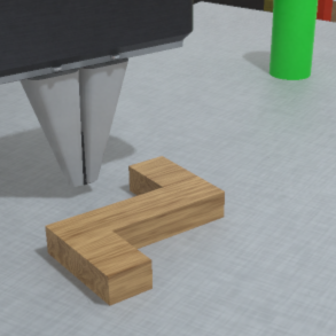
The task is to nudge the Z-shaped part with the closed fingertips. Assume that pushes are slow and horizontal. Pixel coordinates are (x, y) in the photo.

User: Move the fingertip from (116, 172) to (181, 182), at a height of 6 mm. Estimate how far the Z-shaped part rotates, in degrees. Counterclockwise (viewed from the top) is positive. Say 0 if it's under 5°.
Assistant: -19
